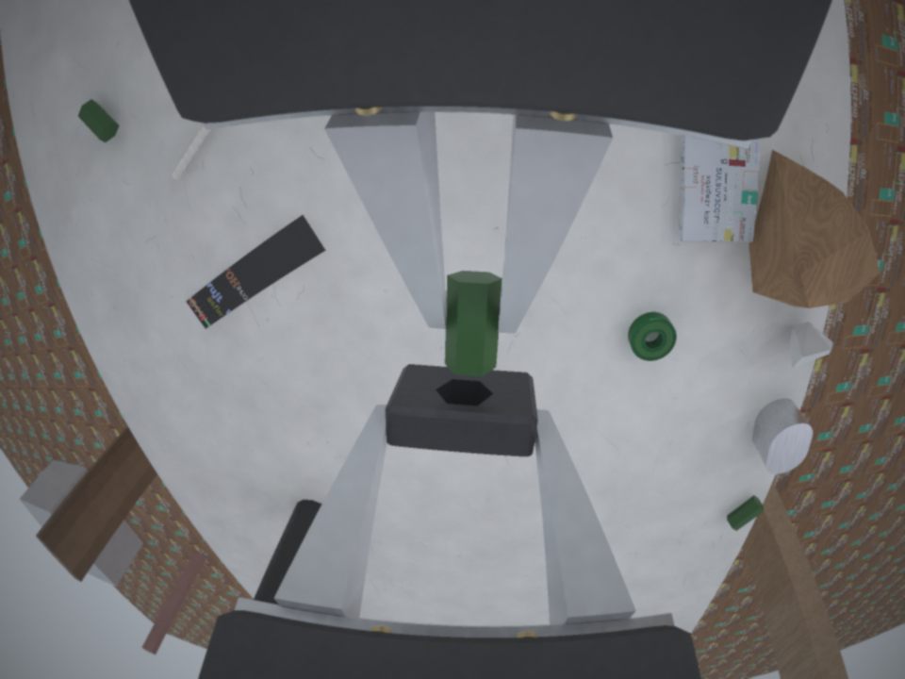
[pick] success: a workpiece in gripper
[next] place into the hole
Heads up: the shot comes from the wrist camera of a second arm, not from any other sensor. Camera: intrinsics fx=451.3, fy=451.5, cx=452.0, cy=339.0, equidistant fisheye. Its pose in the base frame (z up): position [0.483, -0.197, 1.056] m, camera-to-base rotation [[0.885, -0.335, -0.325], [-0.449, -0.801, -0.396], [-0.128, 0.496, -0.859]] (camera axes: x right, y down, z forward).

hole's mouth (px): (464, 391)
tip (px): (470, 365)
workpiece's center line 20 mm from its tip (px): (473, 313)
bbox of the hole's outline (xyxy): [436, 379, 491, 405]
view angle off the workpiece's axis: 65°
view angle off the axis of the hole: 60°
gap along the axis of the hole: 1.11 cm
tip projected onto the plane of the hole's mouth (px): (469, 392)

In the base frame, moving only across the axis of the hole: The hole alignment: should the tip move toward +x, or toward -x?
-x

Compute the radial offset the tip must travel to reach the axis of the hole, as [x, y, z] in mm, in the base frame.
[-1.6, 0.8, 0.1]

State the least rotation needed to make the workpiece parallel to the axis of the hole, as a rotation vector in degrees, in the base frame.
[1, 0, 0]

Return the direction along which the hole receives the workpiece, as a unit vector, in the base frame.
[-0.46, -0.88, 0.12]
